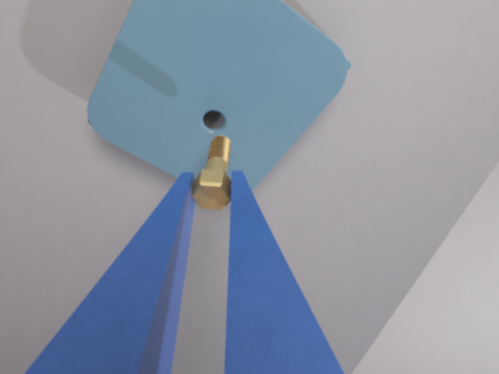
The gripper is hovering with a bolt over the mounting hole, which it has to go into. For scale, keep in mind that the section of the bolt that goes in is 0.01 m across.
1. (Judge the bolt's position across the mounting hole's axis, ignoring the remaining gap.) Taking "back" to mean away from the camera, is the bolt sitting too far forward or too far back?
too far back

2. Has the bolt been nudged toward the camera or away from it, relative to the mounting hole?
Away from it

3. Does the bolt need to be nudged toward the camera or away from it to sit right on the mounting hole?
Toward it

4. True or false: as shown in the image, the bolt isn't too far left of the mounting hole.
True

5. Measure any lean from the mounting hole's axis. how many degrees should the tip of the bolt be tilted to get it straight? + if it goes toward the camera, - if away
-6.1°

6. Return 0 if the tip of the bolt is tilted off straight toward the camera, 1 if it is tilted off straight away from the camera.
0
